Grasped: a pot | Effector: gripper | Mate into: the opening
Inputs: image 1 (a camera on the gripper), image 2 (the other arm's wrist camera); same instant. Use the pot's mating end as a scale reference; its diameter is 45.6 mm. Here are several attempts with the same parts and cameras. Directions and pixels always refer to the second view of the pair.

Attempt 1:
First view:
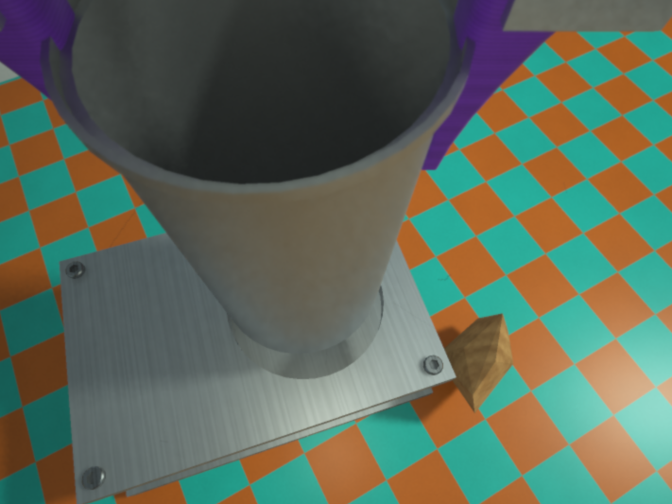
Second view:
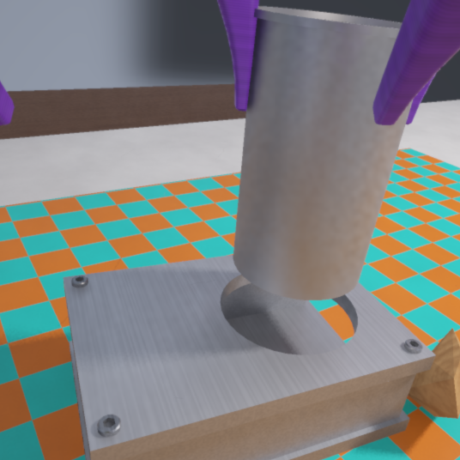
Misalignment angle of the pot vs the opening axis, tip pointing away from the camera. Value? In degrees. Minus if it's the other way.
0

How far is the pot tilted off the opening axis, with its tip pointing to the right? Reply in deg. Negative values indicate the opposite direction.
0

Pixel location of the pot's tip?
(296, 261)

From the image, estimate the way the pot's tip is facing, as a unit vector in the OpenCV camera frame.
[-0.11, 0.88, 0.47]

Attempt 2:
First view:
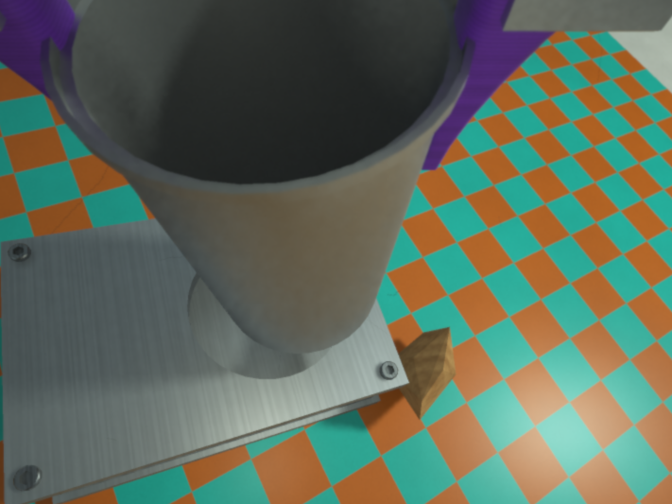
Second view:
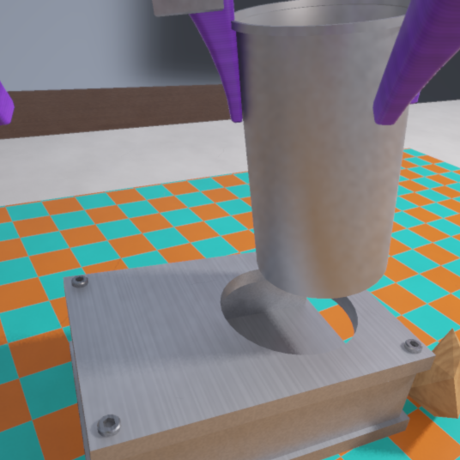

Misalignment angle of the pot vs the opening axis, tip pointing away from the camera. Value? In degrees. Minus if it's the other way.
6

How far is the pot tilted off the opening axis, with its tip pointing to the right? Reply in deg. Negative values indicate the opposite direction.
9

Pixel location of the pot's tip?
(320, 256)

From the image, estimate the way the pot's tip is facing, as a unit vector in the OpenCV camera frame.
[0.08, 0.84, 0.53]

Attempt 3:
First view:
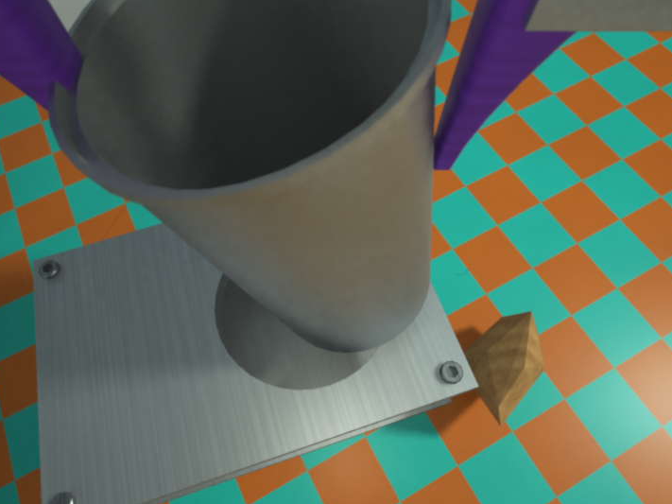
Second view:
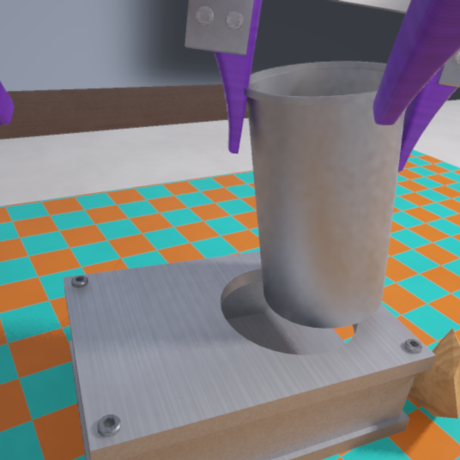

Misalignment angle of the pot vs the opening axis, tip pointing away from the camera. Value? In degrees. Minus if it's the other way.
3

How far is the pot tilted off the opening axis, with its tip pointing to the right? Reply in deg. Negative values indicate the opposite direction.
10

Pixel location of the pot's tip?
(321, 289)

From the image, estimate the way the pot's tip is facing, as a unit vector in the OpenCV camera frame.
[0.07, 0.87, 0.49]

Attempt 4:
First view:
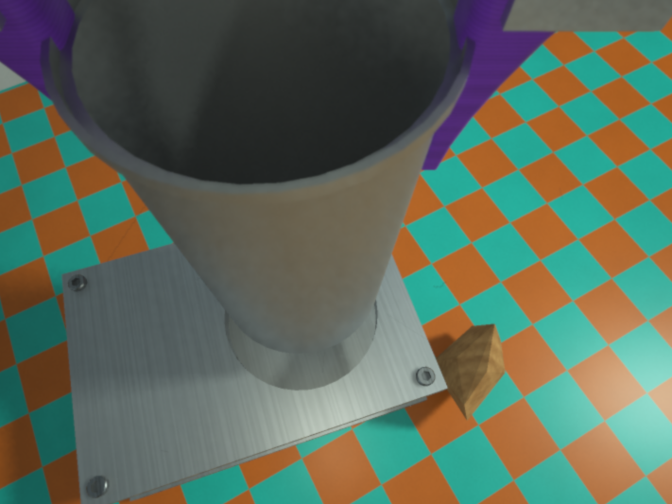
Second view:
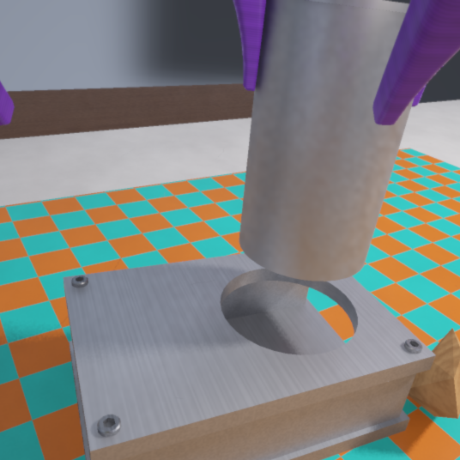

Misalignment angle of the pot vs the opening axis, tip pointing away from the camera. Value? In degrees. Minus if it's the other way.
-1

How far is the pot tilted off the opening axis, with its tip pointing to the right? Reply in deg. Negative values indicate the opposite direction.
0

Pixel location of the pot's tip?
(301, 245)

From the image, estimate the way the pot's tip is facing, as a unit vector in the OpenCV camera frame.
[-0.11, 0.88, 0.45]

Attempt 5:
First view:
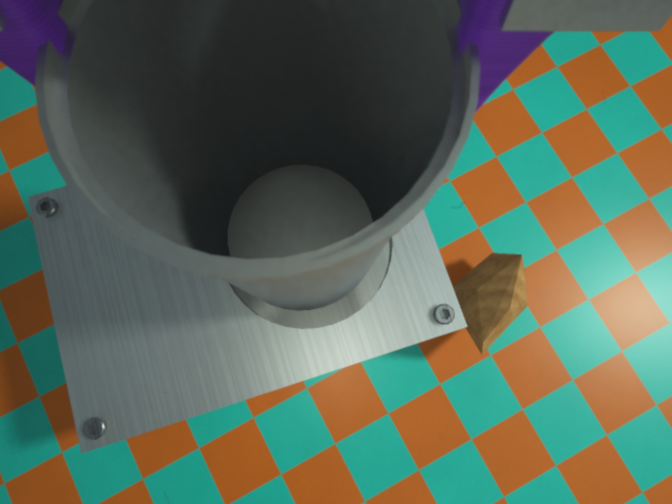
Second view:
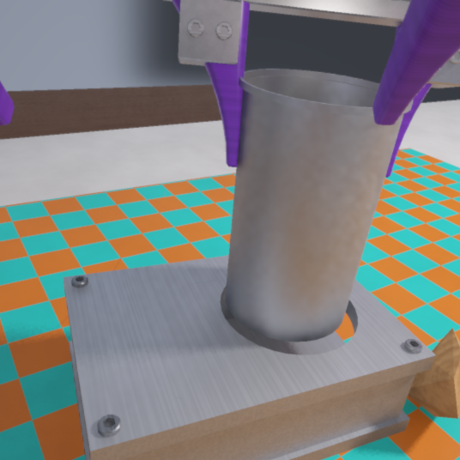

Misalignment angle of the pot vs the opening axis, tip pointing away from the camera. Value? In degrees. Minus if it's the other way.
0

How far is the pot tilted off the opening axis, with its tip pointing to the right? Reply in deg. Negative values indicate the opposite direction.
0

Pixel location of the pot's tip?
(284, 300)

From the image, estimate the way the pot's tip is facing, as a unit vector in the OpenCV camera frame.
[-0.11, 0.87, 0.47]

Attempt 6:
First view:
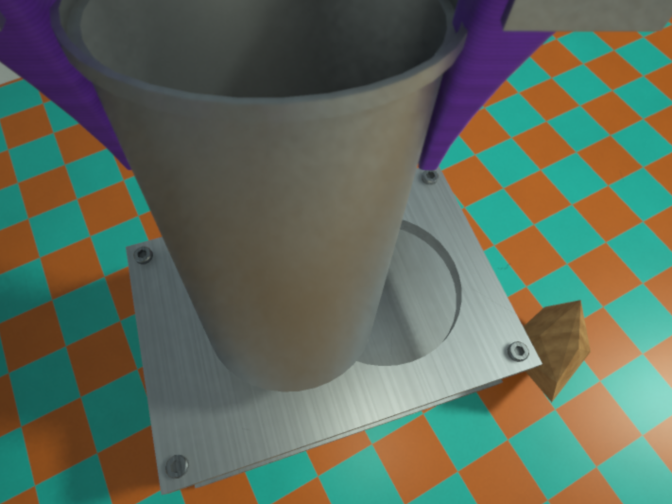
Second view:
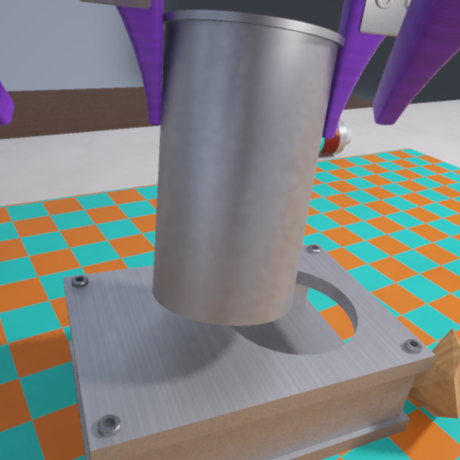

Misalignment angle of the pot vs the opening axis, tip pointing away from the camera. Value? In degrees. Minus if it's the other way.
-13

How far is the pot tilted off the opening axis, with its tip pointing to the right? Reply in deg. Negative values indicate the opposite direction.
1

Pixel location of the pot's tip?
(222, 292)

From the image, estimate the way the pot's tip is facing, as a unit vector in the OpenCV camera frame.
[-0.12, 0.96, 0.27]
